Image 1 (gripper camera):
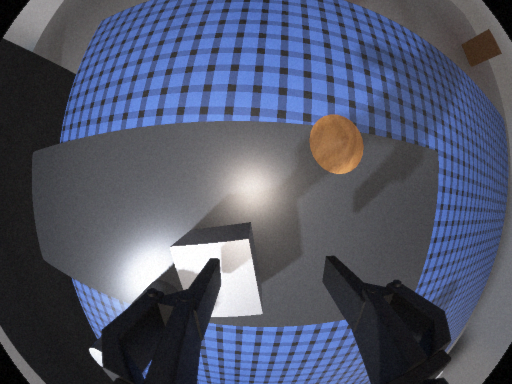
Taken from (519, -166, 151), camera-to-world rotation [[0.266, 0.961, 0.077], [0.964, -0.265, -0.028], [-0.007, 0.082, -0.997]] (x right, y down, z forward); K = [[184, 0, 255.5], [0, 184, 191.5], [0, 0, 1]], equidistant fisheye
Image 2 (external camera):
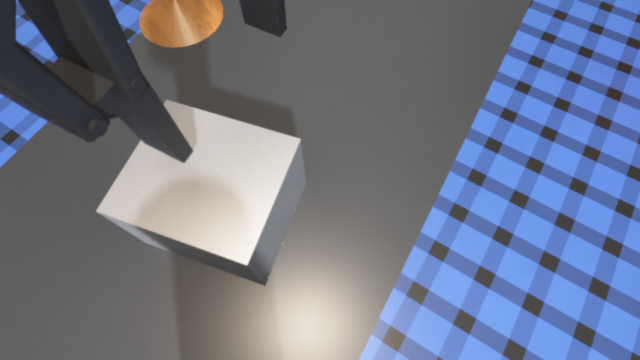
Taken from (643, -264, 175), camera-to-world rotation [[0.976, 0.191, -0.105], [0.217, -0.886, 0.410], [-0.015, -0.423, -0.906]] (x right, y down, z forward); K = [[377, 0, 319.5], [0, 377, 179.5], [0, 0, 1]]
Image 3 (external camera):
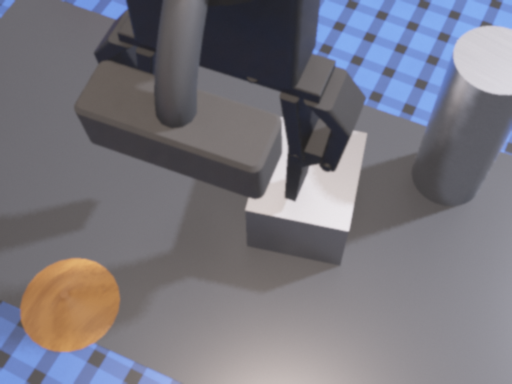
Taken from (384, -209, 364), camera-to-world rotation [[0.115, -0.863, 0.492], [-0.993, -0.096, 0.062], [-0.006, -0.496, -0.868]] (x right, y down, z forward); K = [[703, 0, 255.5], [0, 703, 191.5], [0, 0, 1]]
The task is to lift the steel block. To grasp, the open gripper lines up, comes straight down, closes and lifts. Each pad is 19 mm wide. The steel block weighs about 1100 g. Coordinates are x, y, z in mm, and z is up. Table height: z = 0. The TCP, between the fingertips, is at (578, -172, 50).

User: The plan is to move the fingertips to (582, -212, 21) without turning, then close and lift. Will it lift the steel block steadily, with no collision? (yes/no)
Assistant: yes

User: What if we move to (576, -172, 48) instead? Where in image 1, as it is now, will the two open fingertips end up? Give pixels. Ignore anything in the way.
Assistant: (220, 267) and (322, 265)

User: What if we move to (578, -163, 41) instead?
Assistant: (236, 262) and (332, 258)
